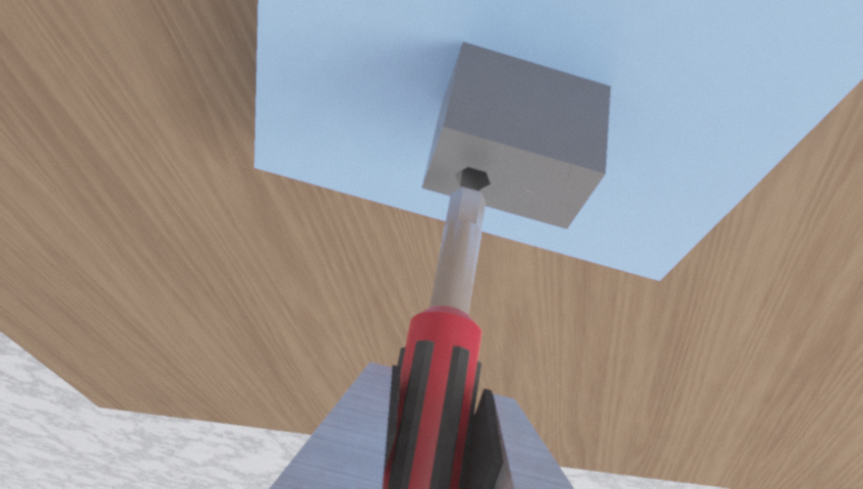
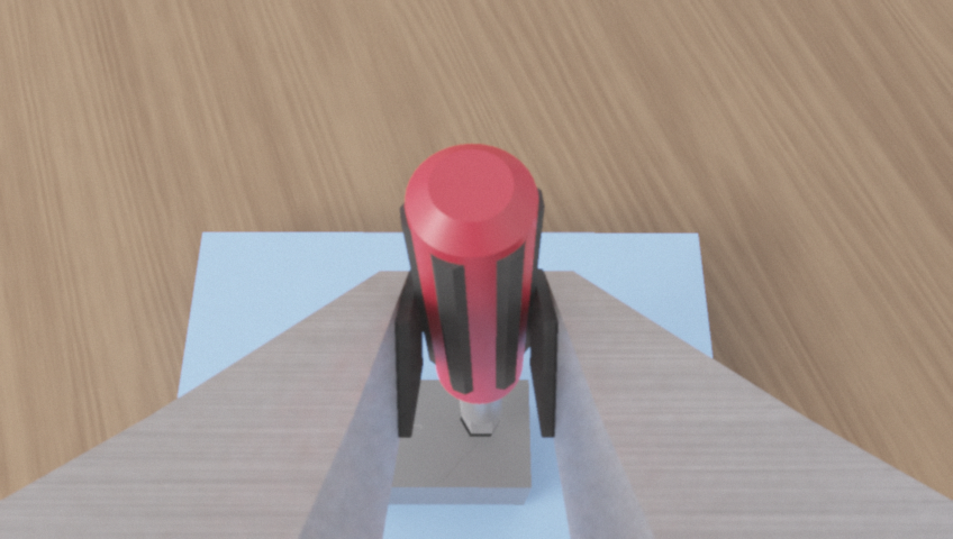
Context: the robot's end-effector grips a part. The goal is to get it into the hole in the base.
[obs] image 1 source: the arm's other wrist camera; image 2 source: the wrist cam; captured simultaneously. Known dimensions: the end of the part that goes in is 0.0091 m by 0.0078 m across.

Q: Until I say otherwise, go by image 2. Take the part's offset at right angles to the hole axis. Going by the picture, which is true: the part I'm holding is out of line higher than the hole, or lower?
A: lower

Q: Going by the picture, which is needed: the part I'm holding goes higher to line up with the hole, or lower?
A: higher

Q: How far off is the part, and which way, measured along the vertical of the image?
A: 1.0 mm toward the bottom

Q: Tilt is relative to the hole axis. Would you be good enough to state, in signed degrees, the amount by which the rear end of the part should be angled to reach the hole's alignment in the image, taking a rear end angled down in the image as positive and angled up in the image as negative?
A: +3°
